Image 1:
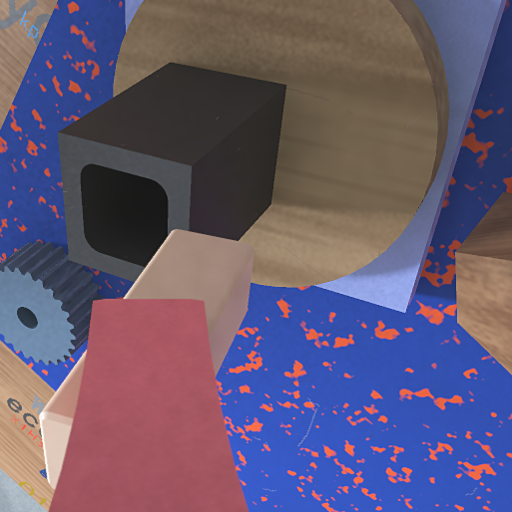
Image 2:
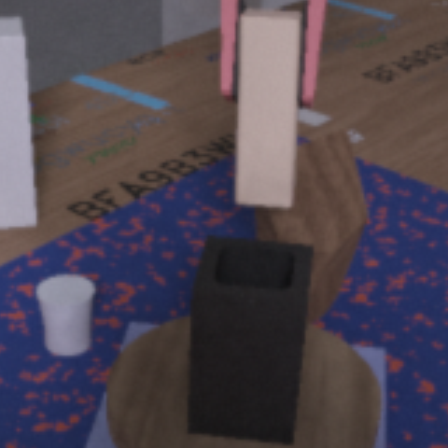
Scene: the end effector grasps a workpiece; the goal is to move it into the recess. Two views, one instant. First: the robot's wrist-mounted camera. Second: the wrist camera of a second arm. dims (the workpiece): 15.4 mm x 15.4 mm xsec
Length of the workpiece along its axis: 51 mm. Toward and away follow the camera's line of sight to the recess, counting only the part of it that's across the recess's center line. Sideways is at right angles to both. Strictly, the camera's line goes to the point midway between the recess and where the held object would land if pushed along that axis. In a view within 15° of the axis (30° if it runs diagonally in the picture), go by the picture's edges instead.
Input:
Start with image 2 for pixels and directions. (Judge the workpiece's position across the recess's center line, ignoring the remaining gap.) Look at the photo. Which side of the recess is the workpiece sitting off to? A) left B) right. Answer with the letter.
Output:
B
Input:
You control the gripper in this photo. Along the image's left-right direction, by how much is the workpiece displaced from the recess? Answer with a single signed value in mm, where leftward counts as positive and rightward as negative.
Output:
-1.6 mm
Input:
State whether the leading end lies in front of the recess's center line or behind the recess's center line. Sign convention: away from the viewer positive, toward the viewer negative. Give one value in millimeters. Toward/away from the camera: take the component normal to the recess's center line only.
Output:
23.3
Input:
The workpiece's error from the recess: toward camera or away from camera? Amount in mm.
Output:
Away from camera, 23.3 mm.
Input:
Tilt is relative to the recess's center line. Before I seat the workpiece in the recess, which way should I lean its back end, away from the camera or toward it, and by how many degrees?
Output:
Toward the camera, by 8.7 degrees.
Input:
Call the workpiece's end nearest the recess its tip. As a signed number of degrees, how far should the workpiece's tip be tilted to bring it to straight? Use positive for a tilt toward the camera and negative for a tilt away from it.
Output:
-8.7°
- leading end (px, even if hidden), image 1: (210, 271)
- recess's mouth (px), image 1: (123, 218)
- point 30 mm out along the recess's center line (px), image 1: (33, 294)
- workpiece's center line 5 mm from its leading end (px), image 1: (201, 286)
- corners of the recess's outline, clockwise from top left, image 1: (78, 159), (168, 183), (166, 274), (85, 248)
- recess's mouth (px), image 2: (255, 267)
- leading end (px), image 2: (265, 198)
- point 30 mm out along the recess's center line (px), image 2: (260, 161)
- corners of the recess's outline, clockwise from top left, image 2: (221, 244), (296, 252), (291, 291), (211, 283)
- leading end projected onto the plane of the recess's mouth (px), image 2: (263, 224)
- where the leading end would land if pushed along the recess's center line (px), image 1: (229, 250)
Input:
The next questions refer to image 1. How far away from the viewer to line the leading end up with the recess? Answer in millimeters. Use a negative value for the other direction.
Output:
14.1
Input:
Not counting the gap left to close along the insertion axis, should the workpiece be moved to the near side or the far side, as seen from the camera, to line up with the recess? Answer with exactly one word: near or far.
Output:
far
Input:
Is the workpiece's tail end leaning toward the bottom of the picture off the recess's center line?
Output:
yes
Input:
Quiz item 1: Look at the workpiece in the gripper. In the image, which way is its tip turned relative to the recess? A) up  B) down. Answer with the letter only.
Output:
A
